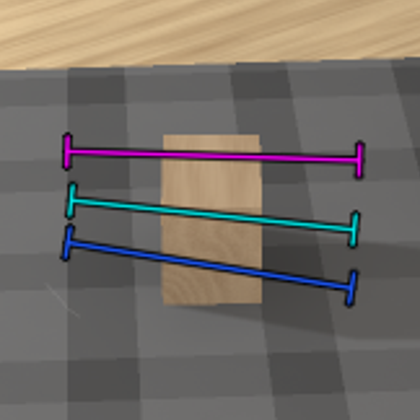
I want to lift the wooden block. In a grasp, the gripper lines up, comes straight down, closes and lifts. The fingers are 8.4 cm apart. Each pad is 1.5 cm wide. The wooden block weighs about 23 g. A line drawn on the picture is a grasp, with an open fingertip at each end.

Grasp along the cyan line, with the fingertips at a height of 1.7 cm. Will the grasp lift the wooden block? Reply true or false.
true
